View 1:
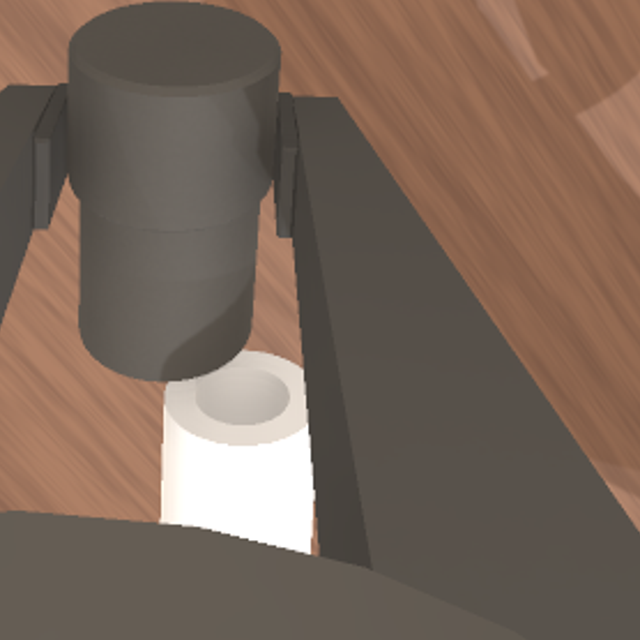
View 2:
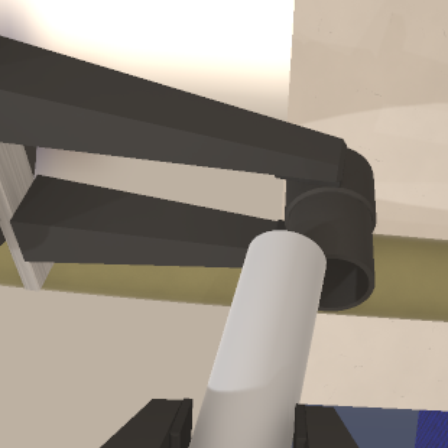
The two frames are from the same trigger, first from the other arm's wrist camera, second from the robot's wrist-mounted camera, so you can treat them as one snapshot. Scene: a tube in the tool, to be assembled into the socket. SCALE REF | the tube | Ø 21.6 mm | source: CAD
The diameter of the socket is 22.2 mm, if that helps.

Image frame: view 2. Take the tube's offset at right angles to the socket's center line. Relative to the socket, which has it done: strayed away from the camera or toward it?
toward

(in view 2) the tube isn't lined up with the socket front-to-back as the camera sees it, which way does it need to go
back, away from the camera
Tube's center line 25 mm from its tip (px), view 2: [269, 331]
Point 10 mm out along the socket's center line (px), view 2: [330, 311]
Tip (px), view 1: [242, 394]
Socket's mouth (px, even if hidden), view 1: [166, 319]
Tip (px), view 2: [287, 259]
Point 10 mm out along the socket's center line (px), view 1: [164, 373]

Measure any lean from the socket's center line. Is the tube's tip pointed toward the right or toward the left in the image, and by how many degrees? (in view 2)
Toward the right, 8°

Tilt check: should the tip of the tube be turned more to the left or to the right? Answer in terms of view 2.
left
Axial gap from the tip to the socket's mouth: 1.7 mm
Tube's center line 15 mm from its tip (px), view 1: [238, 490]
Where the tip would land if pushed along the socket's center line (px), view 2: [287, 254]
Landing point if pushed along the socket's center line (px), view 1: [243, 385]

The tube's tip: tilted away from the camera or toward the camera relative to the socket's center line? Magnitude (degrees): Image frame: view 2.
1 degree away

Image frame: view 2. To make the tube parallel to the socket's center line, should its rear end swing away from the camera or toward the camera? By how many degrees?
1 degree away
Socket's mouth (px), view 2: [330, 284]

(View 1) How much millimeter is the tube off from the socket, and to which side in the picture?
11.5 mm to the right
